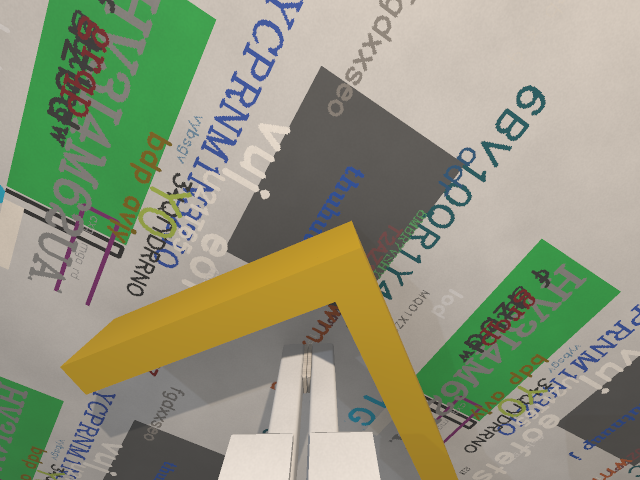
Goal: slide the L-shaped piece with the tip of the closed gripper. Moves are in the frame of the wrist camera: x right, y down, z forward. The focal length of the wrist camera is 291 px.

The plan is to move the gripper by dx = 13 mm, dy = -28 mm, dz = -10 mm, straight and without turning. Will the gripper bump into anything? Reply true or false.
true

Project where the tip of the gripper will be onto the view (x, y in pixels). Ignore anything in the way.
(336, 299)

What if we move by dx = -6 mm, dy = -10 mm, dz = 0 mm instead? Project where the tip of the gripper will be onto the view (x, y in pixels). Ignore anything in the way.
(297, 331)
